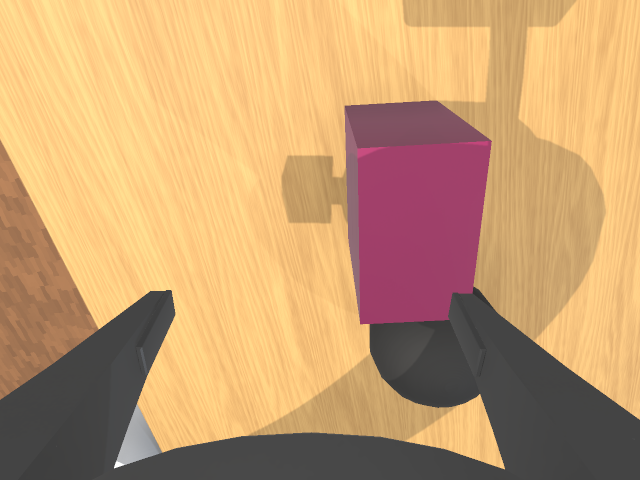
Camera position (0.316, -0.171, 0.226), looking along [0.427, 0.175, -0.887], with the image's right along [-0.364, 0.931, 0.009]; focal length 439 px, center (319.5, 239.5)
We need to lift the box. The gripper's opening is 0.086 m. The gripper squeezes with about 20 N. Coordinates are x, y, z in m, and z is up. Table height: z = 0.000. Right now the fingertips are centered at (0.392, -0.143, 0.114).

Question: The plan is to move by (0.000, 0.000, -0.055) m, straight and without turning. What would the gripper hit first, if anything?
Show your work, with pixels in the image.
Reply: Path of the gripper's tip: (312, 303) to (313, 226)
Height above the table: 0.114 m to 0.059 m
After 0.037 m, a finger hits the box at (426, 238).
Answer: The box

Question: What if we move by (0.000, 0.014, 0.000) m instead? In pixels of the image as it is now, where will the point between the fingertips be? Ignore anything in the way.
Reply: (353, 315)

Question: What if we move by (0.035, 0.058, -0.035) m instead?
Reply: (407, 355)
